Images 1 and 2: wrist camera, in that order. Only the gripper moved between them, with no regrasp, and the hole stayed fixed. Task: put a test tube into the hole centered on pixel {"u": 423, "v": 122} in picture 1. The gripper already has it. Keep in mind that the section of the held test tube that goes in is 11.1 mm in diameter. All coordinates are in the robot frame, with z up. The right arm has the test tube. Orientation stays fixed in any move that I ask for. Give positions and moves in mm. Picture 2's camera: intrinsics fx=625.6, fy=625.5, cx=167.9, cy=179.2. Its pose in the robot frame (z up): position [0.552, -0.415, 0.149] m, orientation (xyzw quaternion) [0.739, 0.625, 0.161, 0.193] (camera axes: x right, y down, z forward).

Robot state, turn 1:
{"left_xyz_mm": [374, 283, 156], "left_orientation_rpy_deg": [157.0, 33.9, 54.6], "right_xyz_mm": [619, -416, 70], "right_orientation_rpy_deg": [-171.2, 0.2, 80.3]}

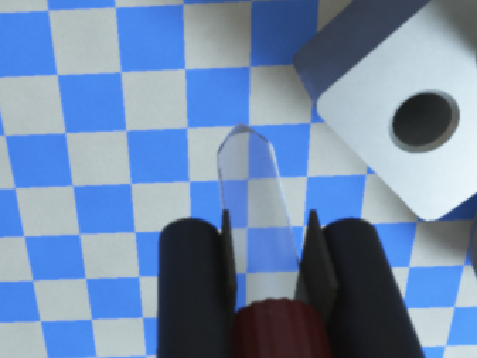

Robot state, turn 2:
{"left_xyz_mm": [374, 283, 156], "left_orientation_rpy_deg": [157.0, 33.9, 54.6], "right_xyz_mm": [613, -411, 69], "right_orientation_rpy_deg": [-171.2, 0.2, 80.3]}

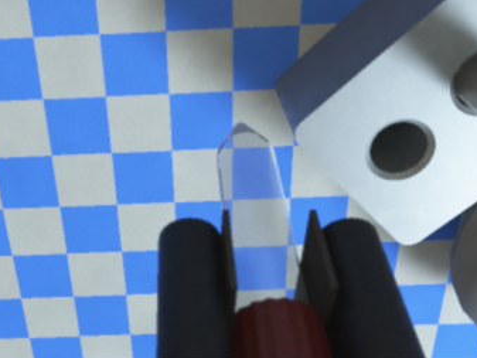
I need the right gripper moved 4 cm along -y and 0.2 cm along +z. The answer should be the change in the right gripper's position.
[0, -40, 2]

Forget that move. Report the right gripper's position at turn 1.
[619, -416, 70]
